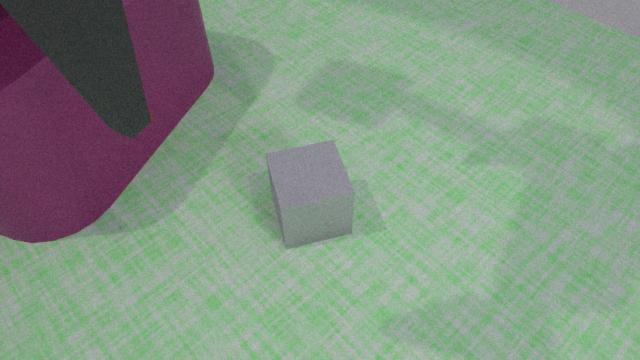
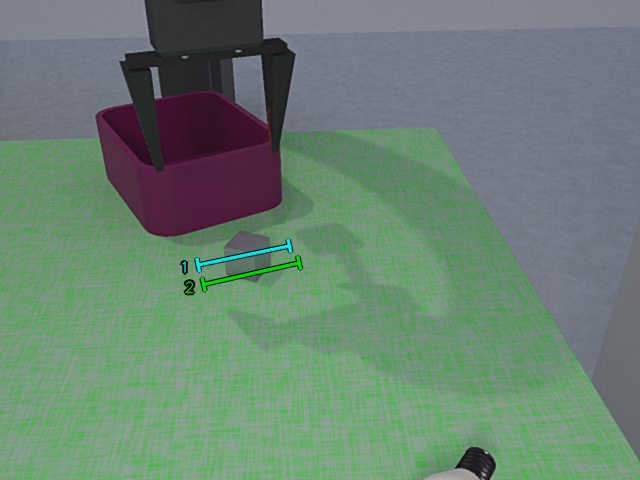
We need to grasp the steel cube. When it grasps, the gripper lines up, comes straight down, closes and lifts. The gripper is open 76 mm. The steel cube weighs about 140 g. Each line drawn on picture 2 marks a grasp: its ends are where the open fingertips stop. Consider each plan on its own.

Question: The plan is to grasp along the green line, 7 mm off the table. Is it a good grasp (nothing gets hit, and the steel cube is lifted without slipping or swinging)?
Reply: No.

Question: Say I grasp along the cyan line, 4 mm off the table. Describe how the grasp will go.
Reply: It slips out as the fingers close.
